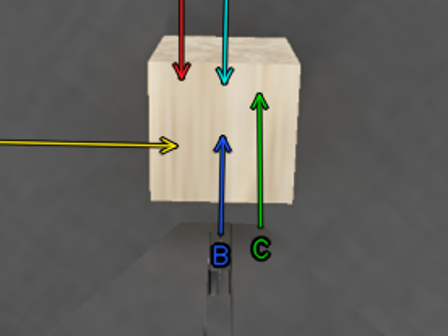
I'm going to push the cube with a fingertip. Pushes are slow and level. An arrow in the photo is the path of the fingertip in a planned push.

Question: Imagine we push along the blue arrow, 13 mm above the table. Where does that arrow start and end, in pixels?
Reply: From (220, 233) to (222, 137)

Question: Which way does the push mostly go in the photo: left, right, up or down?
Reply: up

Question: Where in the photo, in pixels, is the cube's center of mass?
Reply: (223, 113)

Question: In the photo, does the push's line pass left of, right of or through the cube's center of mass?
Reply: Through it

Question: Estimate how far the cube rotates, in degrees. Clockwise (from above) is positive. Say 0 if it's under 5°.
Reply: 0
